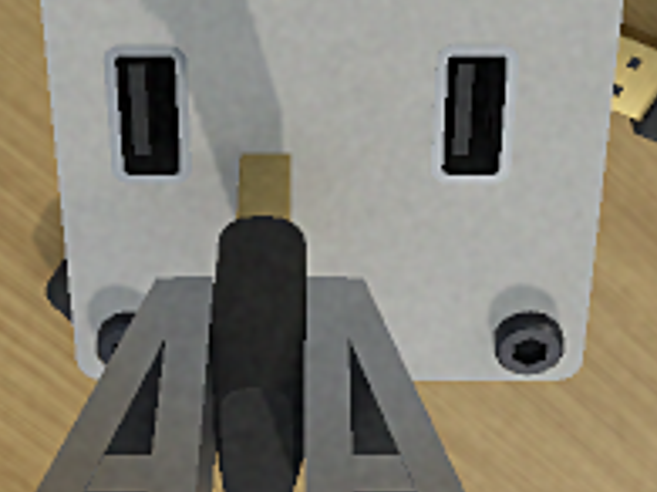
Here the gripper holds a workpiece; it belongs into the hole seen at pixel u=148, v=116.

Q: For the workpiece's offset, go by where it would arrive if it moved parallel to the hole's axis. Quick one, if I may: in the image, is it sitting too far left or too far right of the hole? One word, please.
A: right
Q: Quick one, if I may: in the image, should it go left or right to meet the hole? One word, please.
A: left
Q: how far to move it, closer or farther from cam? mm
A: closer, 7.5 mm
